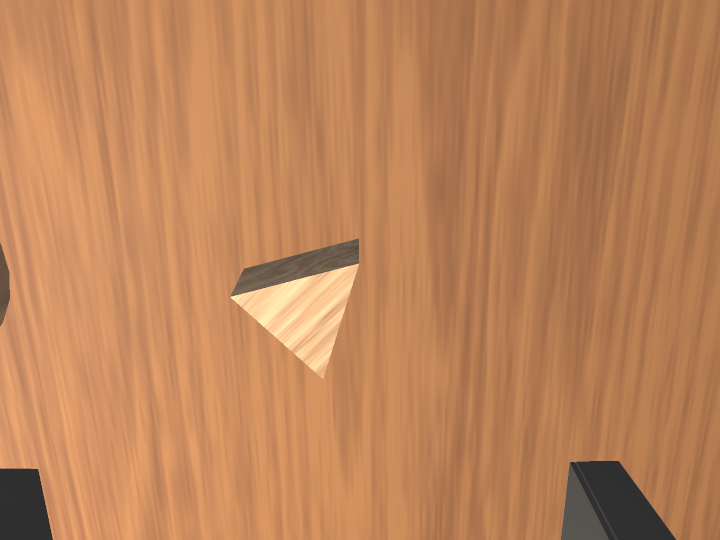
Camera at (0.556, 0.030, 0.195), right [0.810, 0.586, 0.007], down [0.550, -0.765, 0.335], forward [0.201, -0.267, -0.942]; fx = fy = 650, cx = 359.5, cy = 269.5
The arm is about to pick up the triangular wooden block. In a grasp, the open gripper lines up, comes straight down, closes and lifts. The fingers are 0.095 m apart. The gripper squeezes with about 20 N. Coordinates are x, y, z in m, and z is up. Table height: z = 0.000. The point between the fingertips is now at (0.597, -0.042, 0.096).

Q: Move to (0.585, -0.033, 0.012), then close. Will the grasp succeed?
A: Yes

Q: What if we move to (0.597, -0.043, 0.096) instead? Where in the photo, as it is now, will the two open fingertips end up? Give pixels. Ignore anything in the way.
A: (47, 521) and (560, 515)

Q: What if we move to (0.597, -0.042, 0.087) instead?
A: (69, 487) and (549, 481)
